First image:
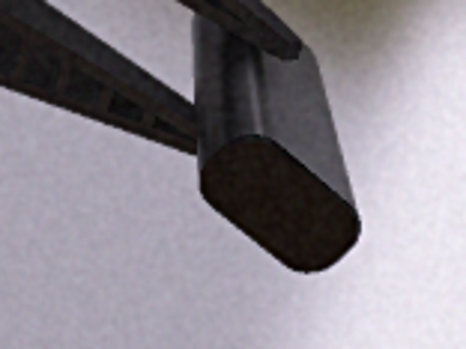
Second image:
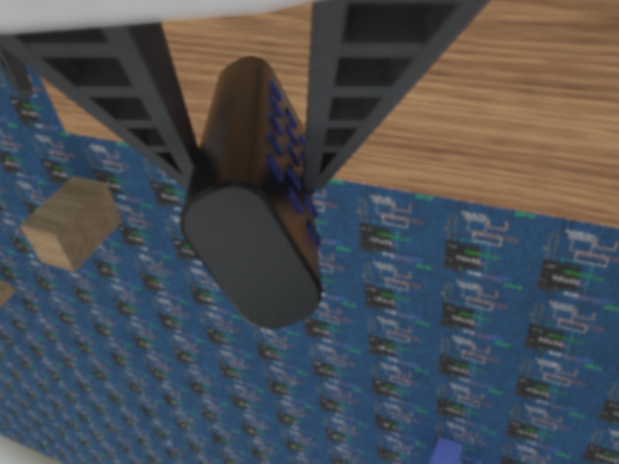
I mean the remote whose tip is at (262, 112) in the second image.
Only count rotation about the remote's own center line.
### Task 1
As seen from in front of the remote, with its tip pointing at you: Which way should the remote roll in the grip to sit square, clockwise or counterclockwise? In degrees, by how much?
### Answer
28.3 degrees counterclockwise

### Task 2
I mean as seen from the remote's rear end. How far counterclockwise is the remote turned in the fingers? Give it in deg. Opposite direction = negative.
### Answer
28.3
